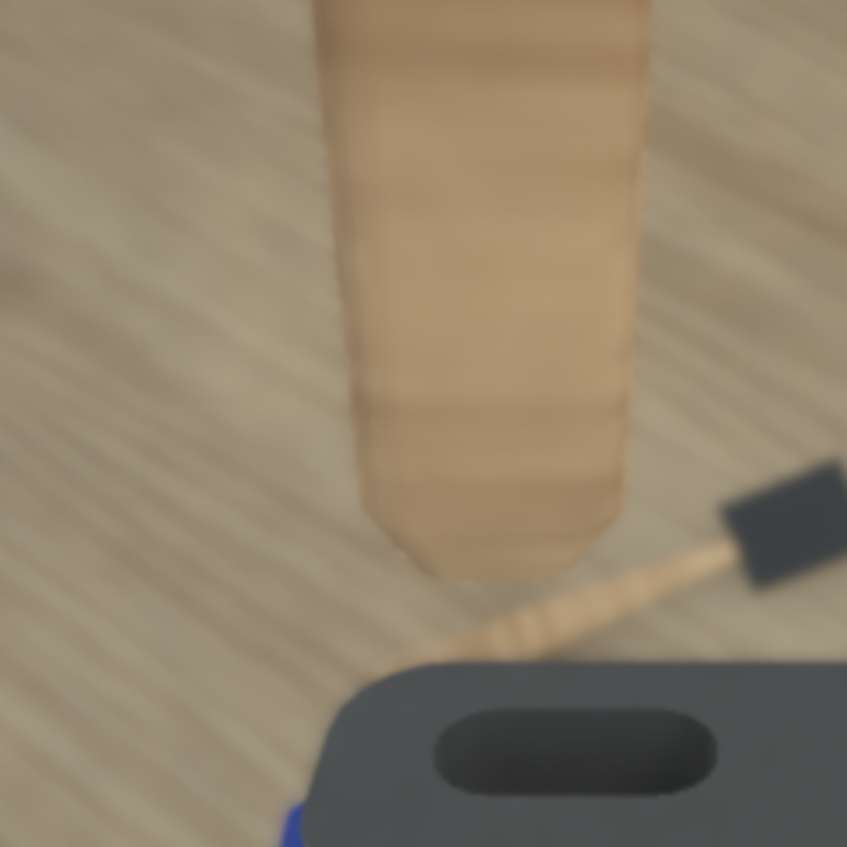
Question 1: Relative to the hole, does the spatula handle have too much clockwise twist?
No.
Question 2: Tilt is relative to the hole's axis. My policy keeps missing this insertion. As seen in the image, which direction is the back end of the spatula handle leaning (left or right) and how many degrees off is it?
Right, 4 degrees
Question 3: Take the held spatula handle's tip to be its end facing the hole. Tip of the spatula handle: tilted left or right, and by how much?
Left by 4°
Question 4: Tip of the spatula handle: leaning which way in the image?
Left
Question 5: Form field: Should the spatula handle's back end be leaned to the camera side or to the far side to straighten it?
The back end should be leaned 3° to the camera side.
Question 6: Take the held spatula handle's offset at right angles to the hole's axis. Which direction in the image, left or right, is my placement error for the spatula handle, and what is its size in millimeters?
Left, 3.7 mm
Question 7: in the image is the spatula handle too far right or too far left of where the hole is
too far left
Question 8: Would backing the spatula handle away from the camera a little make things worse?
Yes
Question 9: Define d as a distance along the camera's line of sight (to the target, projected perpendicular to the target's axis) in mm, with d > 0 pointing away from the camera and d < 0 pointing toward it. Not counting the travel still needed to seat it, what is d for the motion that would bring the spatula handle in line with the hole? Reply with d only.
-7.8
